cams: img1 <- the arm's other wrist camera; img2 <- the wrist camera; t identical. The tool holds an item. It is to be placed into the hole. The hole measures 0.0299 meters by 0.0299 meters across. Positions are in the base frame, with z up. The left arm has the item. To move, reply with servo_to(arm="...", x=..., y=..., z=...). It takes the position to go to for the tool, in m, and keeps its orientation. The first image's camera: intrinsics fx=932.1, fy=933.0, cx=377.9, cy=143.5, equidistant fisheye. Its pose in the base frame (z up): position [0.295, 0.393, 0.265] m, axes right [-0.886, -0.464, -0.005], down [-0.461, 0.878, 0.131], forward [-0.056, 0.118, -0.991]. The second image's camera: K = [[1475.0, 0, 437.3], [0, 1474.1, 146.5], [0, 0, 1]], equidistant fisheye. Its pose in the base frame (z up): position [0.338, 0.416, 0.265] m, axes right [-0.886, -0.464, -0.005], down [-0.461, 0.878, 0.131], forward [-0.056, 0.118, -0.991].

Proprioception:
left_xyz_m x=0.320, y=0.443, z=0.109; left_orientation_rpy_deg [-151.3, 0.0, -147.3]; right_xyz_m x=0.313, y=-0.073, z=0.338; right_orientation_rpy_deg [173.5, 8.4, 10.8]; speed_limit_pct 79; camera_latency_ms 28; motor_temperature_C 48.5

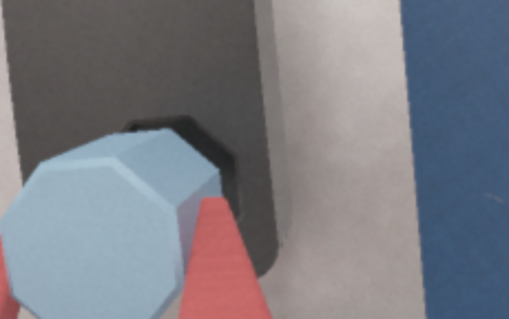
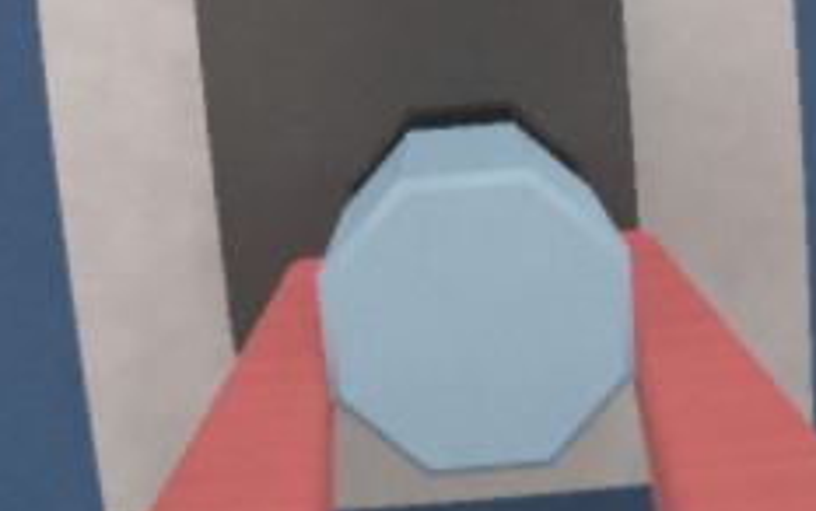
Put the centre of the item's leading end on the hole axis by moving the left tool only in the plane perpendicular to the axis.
servo_to(arm="left", x=0.320, y=0.443, z=0.109)

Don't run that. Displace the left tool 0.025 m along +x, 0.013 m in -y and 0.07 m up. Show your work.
Now at x=0.320, y=0.443, z=0.109
Move by x=0.025, y=-0.013, z=0.070
x: 0.320 + 0.025 = 0.345
y: 0.443 - 0.013 = 0.430
z: 0.109 + 0.070 = 0.179
Final answer: servo_to(arm="left", x=0.345, y=0.430, z=0.179)

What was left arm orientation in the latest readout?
[-151.3, 0.0, -147.3]
